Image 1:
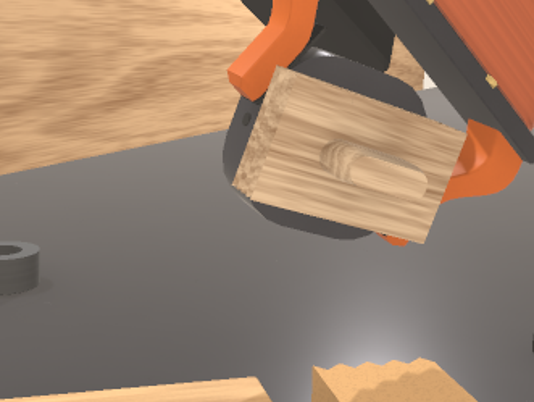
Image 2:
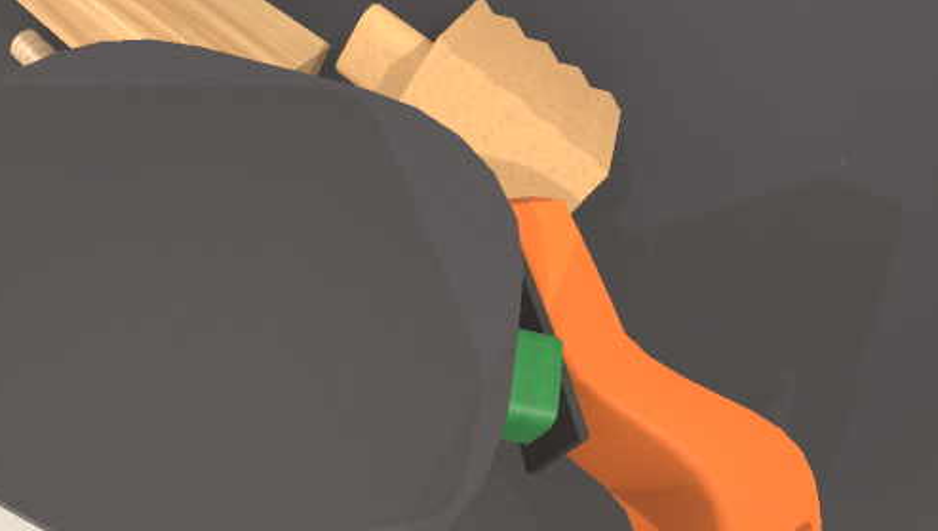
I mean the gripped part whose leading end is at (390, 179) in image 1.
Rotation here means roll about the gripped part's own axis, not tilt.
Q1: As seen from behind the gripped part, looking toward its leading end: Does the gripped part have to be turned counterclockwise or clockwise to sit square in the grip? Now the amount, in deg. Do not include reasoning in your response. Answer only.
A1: Counterclockwise, 24.5°
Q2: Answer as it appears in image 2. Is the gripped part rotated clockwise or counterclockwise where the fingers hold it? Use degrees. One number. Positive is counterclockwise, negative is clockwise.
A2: -24.5
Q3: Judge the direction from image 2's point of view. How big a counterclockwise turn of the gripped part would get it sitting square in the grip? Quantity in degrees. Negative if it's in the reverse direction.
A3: 24.5
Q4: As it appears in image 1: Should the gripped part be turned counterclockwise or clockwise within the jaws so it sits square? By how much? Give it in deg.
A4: Clockwise, 24.5°
